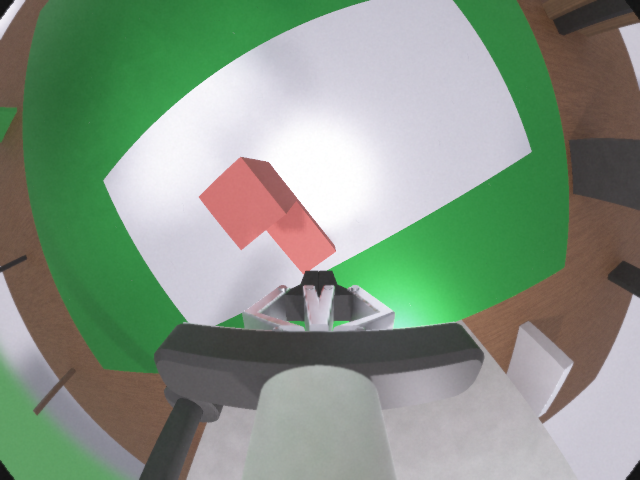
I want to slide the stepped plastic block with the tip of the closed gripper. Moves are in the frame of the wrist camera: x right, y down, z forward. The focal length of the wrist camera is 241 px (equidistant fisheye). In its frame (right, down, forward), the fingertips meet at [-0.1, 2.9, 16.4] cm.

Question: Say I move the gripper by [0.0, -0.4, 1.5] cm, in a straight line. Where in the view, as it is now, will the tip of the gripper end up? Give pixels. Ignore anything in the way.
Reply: [318, 272]

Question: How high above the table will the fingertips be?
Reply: 3.4 cm

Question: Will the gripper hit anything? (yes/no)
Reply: no
